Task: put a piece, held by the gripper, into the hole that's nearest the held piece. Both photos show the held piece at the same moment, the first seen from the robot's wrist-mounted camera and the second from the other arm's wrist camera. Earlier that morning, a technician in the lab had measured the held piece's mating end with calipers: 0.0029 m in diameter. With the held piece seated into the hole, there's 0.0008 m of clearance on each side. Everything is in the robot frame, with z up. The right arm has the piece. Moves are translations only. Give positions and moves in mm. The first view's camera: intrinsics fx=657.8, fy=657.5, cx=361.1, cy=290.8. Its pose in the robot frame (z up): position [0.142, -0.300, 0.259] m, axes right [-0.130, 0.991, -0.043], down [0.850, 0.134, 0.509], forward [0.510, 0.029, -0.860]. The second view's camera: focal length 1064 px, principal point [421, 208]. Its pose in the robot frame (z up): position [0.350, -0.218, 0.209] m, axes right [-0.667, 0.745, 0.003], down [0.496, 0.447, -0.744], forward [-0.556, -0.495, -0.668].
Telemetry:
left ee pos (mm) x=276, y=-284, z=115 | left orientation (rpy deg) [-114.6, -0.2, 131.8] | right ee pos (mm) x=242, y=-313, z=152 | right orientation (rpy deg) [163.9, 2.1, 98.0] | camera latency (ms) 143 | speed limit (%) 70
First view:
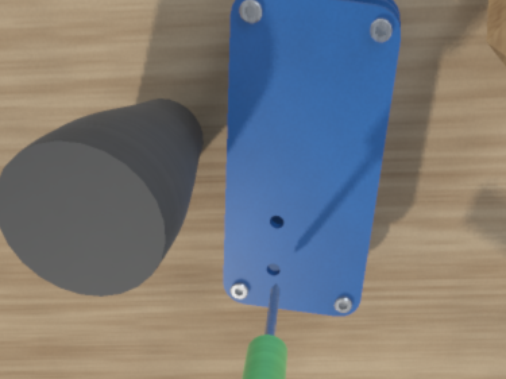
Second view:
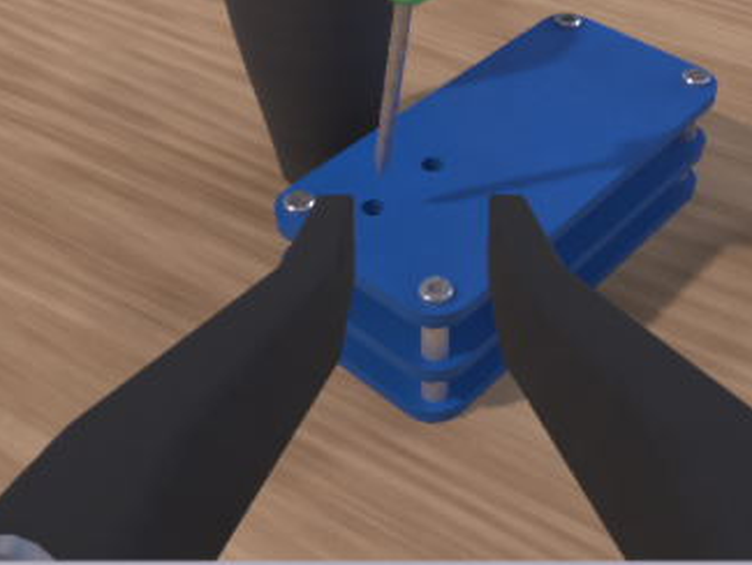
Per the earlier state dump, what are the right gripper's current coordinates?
x=242, y=-313, z=152
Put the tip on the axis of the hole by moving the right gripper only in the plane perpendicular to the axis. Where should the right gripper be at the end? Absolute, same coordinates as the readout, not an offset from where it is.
x=242, y=-315, z=152
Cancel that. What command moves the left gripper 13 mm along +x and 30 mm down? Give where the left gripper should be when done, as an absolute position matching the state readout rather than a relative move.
x=289, y=-284, z=85
